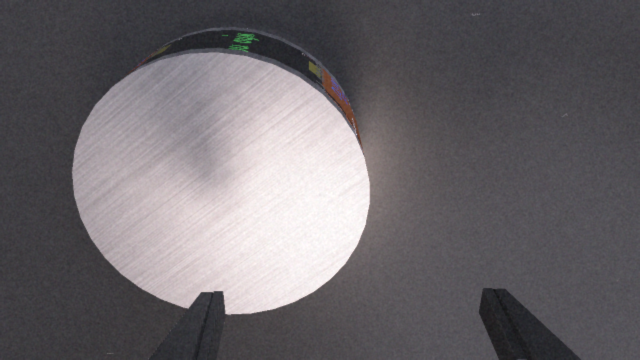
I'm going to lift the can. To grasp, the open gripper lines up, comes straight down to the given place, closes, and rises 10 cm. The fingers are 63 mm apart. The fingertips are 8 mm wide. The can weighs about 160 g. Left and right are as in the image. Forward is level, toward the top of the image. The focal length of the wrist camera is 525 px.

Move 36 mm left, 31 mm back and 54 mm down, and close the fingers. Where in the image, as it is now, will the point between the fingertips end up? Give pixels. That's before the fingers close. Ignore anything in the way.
(240, 272)

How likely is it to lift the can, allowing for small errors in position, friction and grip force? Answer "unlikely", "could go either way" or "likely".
unlikely
